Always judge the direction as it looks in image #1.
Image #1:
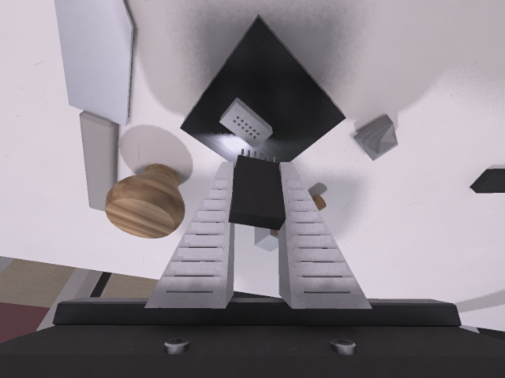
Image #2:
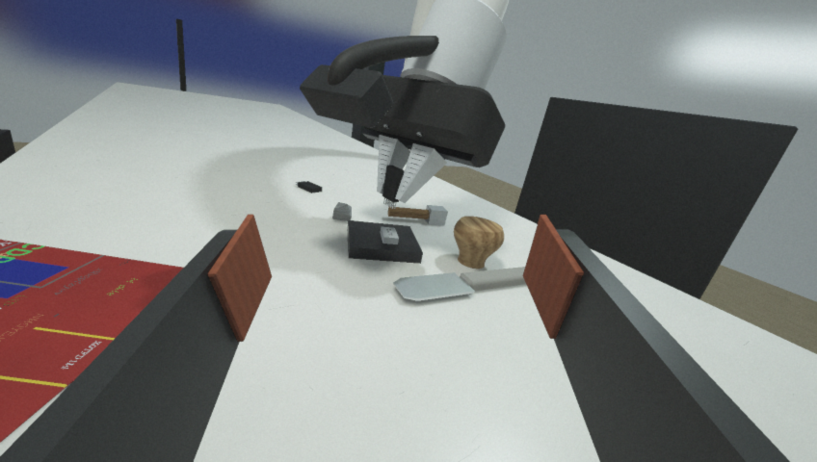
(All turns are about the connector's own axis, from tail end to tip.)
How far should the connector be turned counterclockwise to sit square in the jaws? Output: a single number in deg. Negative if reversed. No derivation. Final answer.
13

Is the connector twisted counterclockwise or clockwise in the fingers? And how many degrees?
Clockwise, 13°
